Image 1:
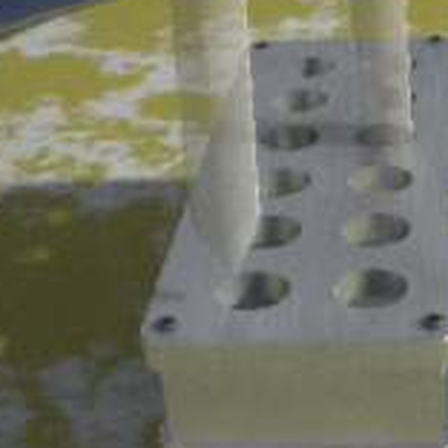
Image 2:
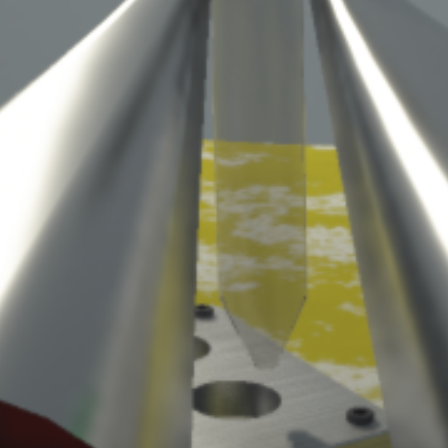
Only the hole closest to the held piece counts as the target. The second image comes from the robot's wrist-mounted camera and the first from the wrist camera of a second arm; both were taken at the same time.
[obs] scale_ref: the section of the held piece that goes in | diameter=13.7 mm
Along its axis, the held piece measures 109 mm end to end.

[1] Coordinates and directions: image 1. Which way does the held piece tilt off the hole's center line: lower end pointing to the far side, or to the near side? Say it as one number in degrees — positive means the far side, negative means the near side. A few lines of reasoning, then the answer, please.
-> If it were straight, the held piece would be seen about 59° from end-on
It's seen about 60° from end-on
Its top leans 60 - 59 = 1° to the far side, so its lower end points to the near side
Answer: -1
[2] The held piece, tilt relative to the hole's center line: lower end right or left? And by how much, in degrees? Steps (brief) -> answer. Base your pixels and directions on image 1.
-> Lower end at [229, 271]
50 mm back along its center line: [209, 34]
If it were straight, that would be at [200, 37]
The difference has a component of 9.6 px right
At about 5.49 px/mm, that's 9.6 / 5.49 = 1.7 mm
Its top leans asin(1.7 / 50) = 2° that way, so its lower end points left
Answer: Left, 2°
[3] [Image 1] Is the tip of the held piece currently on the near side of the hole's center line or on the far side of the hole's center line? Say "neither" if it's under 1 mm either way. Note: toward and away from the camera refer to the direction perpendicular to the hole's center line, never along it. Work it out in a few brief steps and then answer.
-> Image 1: lower end at [229, 271], hole at [253, 290]
Image 2: lower end at [265, 365], hole at [233, 399]
Let g be the gap along the axis, d the offset away from image 1's camera, and s the offset to the right in image 1
s ≈ -4.4 mm
In image 1 it looks 4.4 mm out along the axis: 0.85 g + 0.53 d + 0.01 s = 4.4
In image 2 it looks 5.5 mm out along the axis: 0.9 g - 0.28 d + 0.33 s = 5.5
Solving: g = 6.9 mm, d = -2.7 mm
Answer: Near side
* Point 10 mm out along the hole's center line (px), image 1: [248, 248]
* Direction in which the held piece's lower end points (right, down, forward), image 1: [0.05, 0.85, 0.53]
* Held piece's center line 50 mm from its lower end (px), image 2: [258, 57]
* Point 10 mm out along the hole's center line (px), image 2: [233, 344]
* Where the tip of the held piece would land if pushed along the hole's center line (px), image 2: [265, 403]
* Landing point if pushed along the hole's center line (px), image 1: [233, 299]
